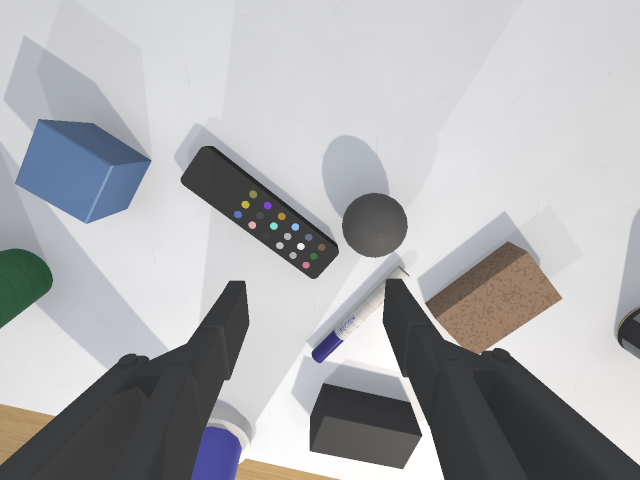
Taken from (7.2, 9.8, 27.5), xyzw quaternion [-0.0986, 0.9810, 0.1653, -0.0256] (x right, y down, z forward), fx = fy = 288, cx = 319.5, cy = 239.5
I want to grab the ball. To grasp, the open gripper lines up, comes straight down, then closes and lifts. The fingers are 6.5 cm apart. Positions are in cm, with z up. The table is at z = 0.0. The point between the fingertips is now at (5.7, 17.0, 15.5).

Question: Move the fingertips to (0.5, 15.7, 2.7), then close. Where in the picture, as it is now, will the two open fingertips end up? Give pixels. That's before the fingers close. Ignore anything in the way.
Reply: (338, 223) and (410, 222)

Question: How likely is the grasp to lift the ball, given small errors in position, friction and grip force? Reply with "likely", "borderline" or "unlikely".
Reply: likely

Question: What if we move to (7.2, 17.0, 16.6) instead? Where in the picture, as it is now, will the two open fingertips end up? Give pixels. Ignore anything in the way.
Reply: (206, 310) and (355, 308)

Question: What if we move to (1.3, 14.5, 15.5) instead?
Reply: (349, 271) and (489, 270)
